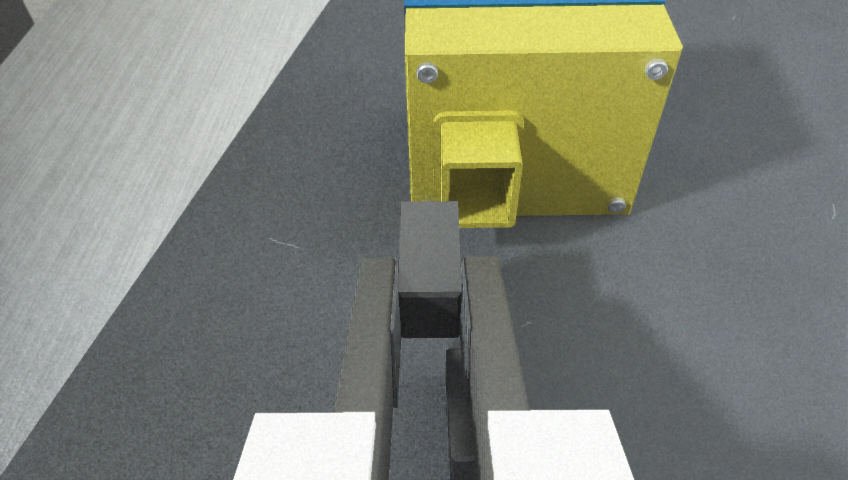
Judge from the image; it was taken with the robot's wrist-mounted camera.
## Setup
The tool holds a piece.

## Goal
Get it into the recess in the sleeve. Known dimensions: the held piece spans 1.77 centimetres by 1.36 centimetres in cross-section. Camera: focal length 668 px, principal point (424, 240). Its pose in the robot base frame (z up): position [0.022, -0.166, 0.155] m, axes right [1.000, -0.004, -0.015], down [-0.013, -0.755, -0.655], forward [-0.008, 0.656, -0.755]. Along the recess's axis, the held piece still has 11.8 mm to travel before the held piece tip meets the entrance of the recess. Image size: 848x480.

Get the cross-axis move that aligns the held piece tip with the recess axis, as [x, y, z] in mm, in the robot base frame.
[13.5, 0.0, -2.6]

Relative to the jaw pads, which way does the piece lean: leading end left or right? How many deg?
0°

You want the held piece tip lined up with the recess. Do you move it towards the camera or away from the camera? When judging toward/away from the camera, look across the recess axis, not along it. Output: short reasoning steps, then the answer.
Leading end at (429, 223), recess at (480, 196)
Gap along the axis ≈ 11.8 mm
Pushed straight in, it lands at (429, 190)
Its miss has a component of 9.1 px towards the camera
Scale that way ≈ 2.68 px/mm
Offset = 9.1 / 2.68 = 3.4 mm
Answer: Away

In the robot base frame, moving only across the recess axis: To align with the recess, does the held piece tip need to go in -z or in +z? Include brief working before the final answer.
Move right ≈ 13.3 mm, along [1.00, 0.00, 0.06]
Move away from the camera ≈ 3.4 mm, along [0.06, 0.00, -1.00]
z: 13.3 × 0.06 + 3.4 × -1.0 = -2.6 mm
Answer: -z

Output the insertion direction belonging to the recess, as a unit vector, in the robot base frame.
[0.00, 1.00, 0.00]

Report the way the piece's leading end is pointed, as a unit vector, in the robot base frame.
[0.01, 1.00, 0.00]

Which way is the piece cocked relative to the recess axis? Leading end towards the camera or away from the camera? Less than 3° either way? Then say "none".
none

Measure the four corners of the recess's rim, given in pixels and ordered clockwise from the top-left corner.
(449, 168), (515, 167), (508, 222), (448, 223)

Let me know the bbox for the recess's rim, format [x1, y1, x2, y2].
[448, 167, 515, 223]

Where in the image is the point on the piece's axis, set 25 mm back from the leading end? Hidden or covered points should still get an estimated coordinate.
(430, 305)

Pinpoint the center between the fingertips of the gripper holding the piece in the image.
(430, 292)

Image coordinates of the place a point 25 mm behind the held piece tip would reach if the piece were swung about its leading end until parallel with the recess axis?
(431, 305)

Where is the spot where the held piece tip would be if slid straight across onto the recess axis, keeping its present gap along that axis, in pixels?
(483, 229)
